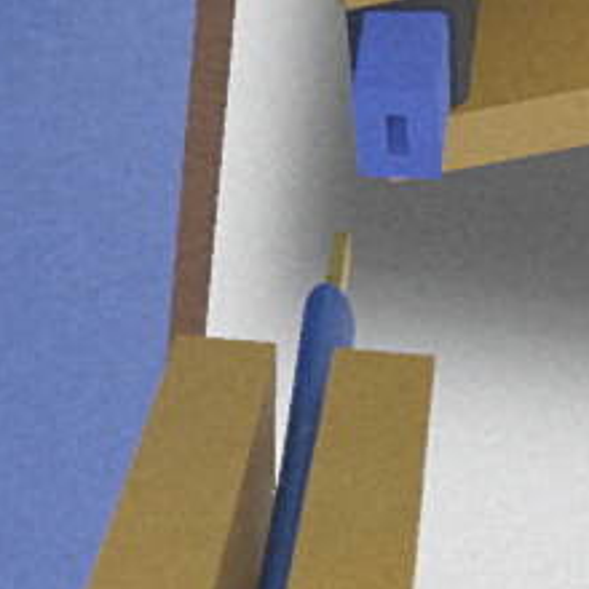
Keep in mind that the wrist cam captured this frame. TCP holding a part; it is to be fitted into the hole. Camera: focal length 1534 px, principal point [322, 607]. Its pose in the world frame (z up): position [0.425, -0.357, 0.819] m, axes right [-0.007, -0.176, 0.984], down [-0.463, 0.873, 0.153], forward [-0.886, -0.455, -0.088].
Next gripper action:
Swing the part's back end 4 deg closer to the camera, pivoting on its tip. Turn it 5 deg counterclockwise, as seen from its back end. Move the part 3 mm right and 3 mm farther from the camera. Then push it straight in.
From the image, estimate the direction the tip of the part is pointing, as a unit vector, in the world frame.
[0.08, -1.00, -0.04]
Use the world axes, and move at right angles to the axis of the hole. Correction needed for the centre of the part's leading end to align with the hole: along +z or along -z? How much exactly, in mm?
3 mm +z
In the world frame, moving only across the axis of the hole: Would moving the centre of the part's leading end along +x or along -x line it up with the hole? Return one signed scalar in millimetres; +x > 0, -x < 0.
-3
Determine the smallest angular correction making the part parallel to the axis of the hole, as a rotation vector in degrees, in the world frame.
[1, 0, -3]
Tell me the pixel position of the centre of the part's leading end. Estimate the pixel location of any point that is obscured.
[342, 244]
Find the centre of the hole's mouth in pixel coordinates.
[397, 135]
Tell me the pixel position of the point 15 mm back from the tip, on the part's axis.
[311, 434]
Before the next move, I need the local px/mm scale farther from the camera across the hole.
9.7
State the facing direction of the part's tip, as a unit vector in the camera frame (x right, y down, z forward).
[0.14, -0.91, 0.38]
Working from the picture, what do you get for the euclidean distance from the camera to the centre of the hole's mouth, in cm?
12.0 cm
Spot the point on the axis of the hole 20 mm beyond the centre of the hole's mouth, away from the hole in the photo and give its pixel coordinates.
[367, 355]
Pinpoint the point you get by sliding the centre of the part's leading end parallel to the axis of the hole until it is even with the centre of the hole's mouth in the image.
[364, 100]
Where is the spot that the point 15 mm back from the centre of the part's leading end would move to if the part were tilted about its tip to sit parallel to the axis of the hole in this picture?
[315, 427]
